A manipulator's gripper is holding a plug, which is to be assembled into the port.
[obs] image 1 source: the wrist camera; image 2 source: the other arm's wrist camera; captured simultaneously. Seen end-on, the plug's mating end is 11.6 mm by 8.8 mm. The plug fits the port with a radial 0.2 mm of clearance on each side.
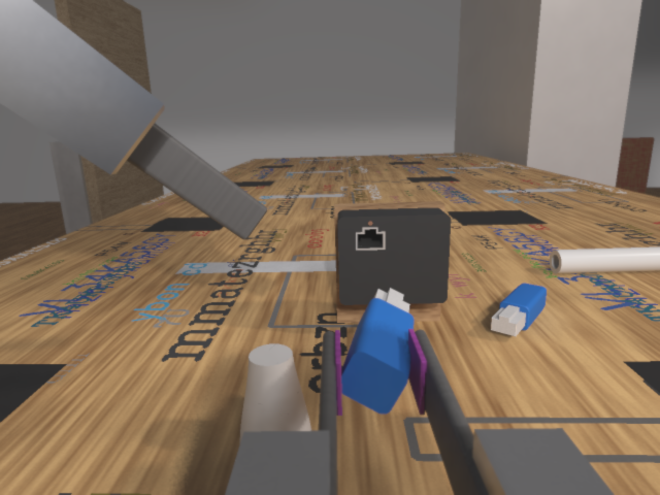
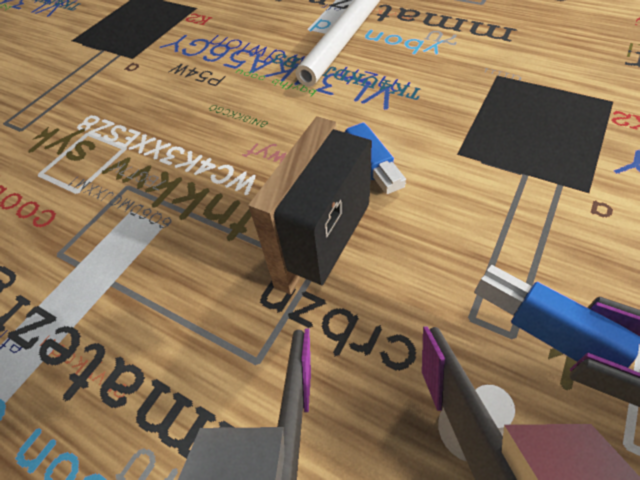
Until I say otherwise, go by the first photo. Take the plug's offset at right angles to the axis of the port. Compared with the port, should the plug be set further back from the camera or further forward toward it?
Further forward
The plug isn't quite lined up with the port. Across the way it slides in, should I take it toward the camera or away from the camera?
toward
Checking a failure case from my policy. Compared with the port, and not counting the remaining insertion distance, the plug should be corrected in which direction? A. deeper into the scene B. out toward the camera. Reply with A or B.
B
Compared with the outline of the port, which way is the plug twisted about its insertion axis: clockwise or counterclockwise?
It's twisted clockwise.
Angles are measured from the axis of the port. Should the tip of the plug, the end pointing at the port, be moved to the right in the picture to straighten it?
No
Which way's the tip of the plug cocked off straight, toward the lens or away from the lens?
Away
